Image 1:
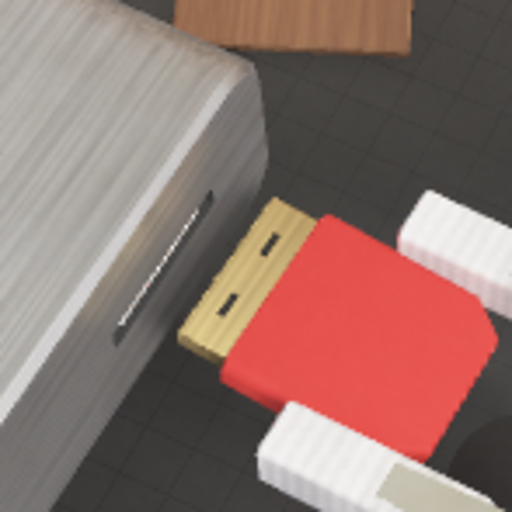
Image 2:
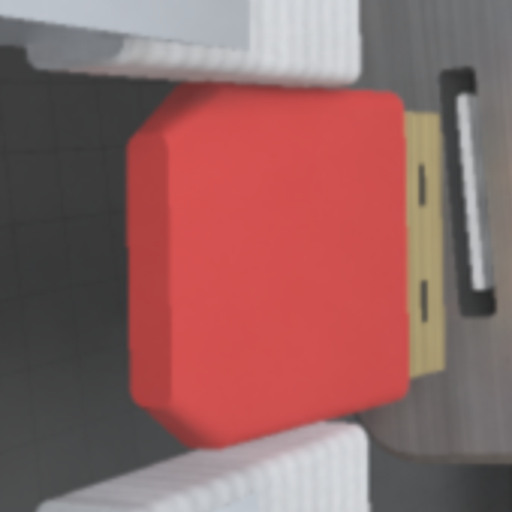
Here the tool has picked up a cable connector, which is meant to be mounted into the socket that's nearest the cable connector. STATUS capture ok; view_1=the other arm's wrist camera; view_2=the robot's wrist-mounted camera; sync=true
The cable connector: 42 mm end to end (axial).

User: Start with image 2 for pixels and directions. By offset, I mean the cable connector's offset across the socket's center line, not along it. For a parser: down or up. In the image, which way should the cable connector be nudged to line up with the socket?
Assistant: up
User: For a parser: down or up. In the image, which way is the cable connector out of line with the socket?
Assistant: down
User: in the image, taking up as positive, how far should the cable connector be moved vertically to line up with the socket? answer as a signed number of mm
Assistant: +5 mm
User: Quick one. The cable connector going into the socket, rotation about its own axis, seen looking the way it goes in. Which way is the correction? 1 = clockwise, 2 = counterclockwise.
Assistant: 2
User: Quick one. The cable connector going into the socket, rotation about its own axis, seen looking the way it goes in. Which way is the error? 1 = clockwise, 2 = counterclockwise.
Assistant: 1
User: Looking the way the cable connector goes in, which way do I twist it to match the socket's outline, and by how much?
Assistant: Counterclockwise, 4°
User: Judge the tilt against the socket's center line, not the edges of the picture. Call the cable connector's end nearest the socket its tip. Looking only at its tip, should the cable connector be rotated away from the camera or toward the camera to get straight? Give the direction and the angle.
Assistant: Away from the camera, 7°
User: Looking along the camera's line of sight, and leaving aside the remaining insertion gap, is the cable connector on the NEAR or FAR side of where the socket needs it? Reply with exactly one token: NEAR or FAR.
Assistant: FAR
